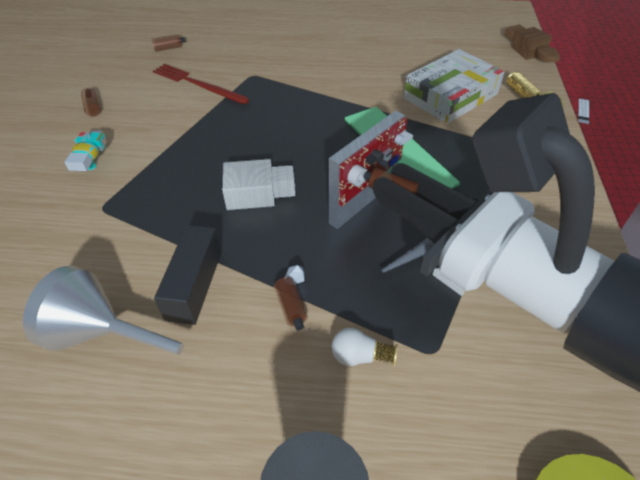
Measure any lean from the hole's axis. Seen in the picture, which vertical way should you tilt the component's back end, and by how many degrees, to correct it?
Down, 9°
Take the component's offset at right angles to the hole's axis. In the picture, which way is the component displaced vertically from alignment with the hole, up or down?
Up
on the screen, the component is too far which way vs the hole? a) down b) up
b
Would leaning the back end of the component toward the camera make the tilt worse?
No
